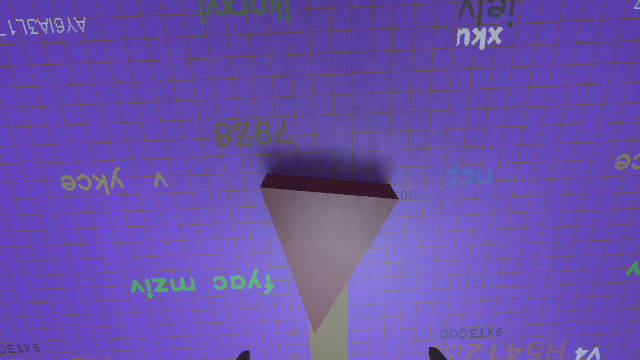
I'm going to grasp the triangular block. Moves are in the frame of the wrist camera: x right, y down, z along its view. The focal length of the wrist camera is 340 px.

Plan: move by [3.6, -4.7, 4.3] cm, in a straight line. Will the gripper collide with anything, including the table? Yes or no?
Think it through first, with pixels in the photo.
Path of the gripper's tip: [339, 352] to [410, 204]
Height above the table: 5.6 cm to 0.0 cm
After 4.9 cm, a finger hits the triangular block at [320, 241].
Answer: Yes

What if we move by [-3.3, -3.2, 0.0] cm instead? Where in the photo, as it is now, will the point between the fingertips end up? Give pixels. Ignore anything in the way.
[241, 258]

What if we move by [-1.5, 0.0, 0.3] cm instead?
[294, 348]

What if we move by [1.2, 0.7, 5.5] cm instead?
[356, 309]

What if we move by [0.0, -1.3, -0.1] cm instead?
[339, 316]

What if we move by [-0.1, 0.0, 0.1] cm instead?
[336, 350]
